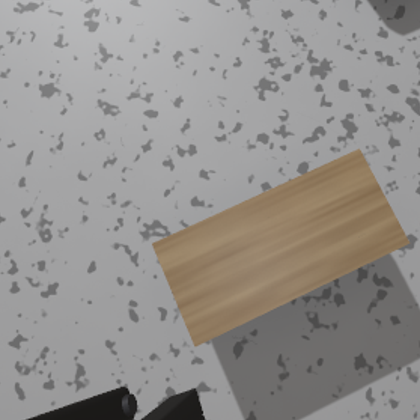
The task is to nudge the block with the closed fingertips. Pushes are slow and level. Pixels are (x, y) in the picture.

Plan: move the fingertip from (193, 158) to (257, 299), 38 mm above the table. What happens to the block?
It slides, and turns counterclockwise by about 45° (seen from above).

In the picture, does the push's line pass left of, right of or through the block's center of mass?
Left of it
